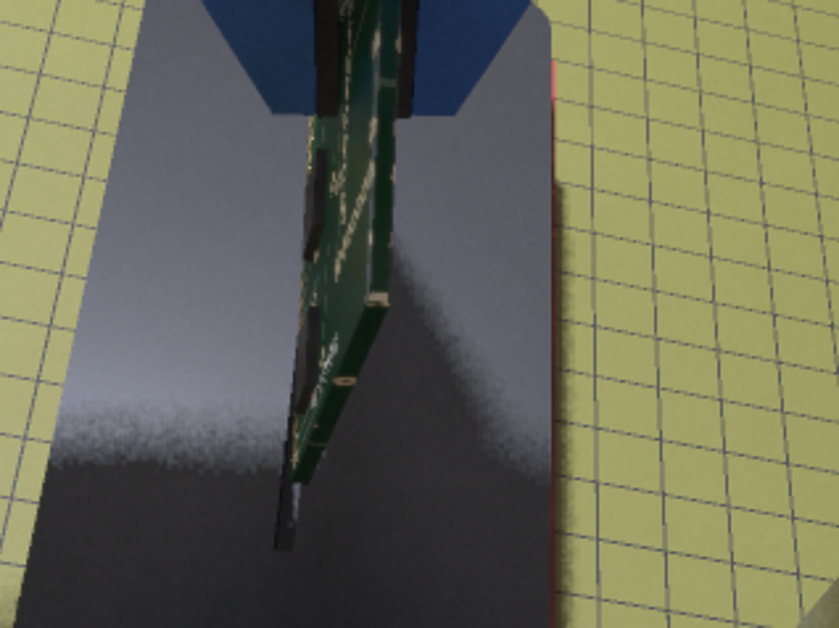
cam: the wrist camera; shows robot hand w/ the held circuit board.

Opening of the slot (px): (307, 326)
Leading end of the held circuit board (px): (313, 196)
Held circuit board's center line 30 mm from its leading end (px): (362, 22)
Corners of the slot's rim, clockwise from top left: (319, 141), (336, 142), (293, 547), (273, 545)
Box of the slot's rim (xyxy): [273, 141, 336, 547]
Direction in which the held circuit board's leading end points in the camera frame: [-0.15, 0.19, 0.97]
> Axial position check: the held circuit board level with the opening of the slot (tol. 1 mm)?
No
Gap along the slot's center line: 18 mm
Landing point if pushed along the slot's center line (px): (307, 327)
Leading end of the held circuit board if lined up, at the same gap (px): (313, 195)
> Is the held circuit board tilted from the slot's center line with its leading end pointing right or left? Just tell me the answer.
Left
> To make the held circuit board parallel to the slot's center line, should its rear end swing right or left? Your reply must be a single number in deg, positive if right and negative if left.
-6
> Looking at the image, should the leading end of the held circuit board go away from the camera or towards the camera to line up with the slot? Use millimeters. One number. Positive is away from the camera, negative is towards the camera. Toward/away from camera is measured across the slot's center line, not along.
0
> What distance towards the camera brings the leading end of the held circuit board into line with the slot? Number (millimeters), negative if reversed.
0
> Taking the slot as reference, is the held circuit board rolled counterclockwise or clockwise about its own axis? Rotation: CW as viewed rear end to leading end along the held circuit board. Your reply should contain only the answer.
Counterclockwise
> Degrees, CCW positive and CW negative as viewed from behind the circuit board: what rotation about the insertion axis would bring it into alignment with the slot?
-4°
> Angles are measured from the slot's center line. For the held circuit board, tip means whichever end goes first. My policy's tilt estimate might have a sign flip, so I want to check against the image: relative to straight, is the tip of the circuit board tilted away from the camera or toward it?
The tip is tilted away from the camera.
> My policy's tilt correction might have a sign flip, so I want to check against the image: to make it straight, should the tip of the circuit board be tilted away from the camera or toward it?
The tip should be tilted toward the camera.
